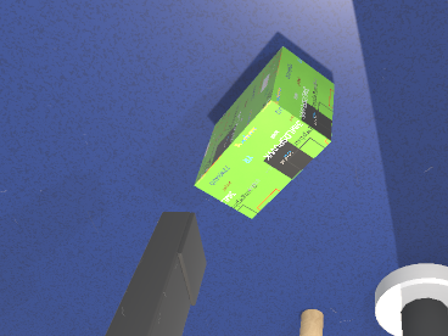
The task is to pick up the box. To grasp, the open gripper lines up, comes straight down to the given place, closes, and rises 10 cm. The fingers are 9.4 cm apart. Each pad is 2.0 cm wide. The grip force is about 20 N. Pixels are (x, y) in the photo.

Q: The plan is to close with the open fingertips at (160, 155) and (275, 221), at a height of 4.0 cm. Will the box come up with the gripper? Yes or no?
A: No
